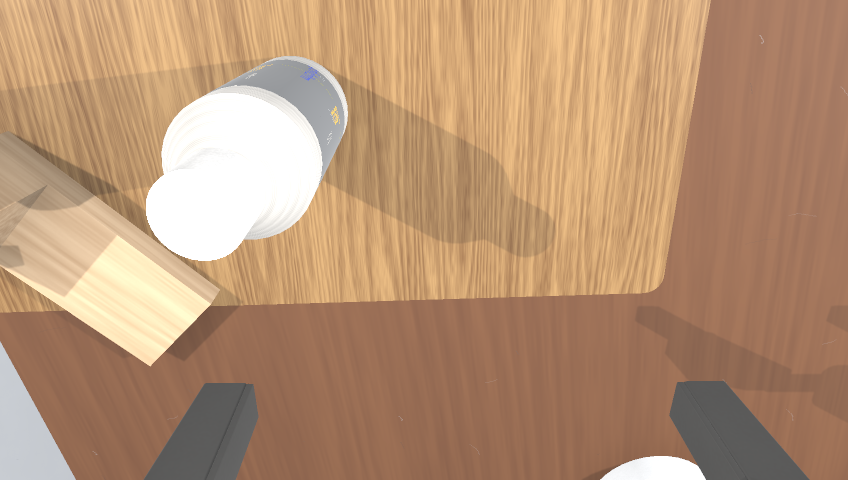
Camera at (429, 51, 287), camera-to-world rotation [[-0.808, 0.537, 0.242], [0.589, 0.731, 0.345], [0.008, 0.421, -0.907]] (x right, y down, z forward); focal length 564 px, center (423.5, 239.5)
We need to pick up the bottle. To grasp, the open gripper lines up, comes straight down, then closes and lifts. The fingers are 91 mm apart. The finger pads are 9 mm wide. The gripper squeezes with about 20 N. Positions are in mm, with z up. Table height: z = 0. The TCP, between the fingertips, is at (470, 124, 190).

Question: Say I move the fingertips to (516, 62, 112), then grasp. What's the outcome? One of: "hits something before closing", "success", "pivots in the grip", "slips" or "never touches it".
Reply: success

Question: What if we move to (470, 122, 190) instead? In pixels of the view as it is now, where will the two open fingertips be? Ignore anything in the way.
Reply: (248, 392) and (667, 390)

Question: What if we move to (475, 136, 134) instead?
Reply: (317, 310) and (603, 309)

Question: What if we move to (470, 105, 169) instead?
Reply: (224, 289) and (601, 288)

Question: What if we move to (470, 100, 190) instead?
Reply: (174, 325) and (621, 323)
